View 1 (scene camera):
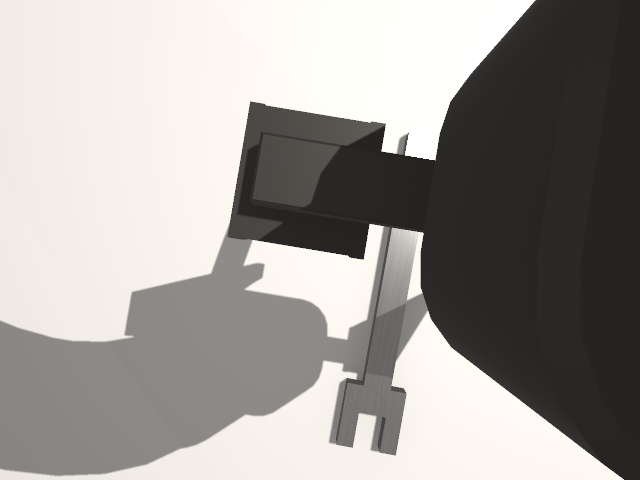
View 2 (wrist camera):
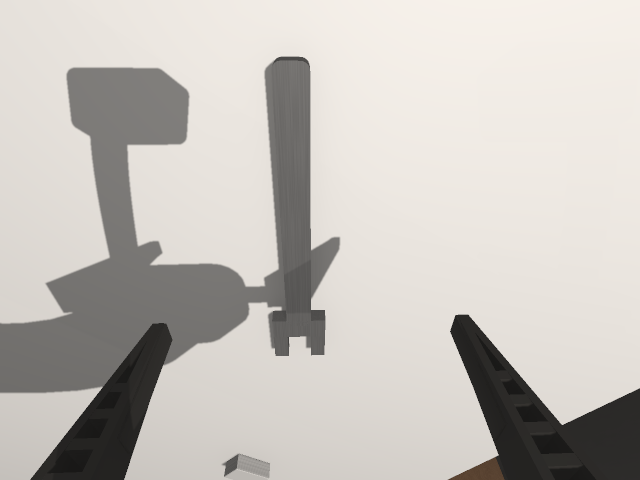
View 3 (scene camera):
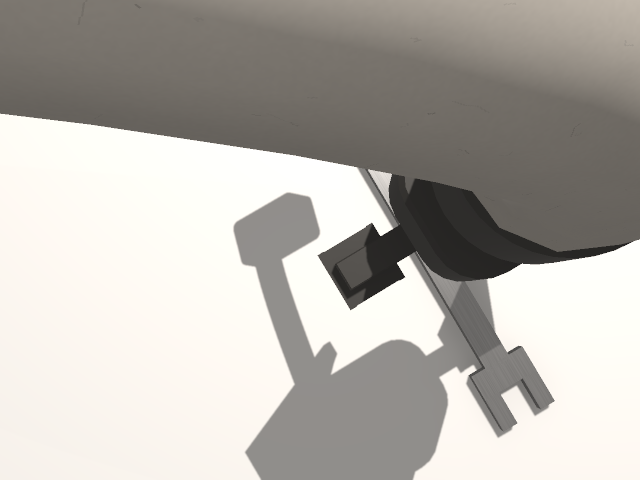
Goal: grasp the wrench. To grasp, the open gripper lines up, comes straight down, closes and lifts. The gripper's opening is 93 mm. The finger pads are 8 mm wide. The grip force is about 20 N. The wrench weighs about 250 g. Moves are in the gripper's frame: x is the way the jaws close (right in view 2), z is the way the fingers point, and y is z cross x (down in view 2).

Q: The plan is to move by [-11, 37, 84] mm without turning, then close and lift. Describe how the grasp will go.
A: It's held firmly, and lifts cleanly.

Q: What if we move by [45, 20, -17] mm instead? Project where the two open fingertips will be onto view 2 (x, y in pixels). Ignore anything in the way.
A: [308, 409] and [590, 399]

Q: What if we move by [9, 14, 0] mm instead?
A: [204, 356] and [467, 348]
